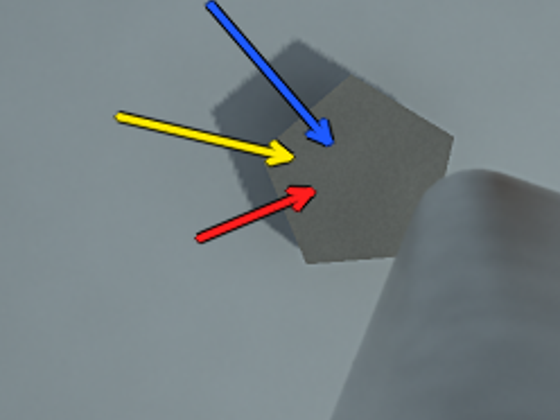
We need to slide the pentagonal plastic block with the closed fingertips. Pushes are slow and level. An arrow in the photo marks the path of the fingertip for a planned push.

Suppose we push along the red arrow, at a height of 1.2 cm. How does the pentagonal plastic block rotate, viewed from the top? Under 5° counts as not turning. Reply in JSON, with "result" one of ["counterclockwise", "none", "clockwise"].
{"result": "none"}
